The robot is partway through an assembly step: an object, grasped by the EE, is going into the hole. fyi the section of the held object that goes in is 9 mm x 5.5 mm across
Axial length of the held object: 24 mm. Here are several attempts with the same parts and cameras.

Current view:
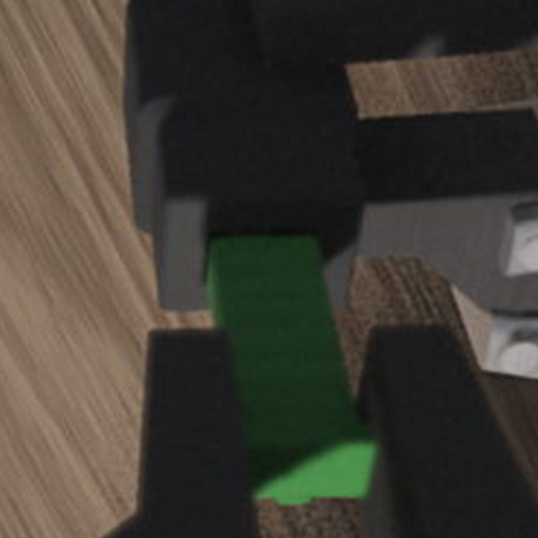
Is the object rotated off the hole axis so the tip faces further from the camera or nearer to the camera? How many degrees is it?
0°
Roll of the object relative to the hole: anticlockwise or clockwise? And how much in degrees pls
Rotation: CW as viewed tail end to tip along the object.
0°
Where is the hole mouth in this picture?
(259, 257)

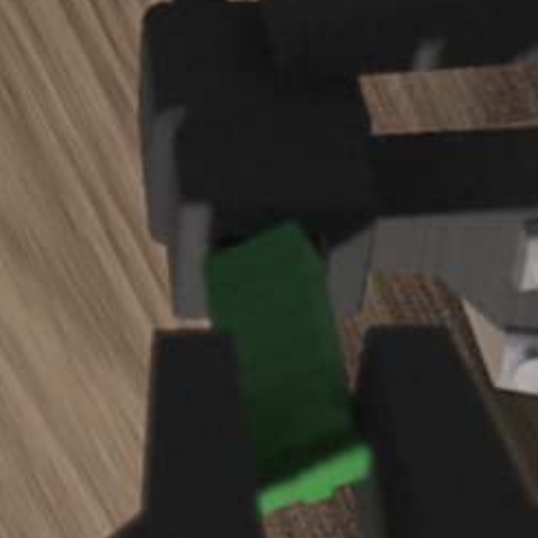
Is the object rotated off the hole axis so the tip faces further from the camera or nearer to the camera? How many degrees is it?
nearer, 2°
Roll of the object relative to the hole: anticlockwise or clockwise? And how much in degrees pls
anticlockwise, 31°
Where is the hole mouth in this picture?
(273, 264)
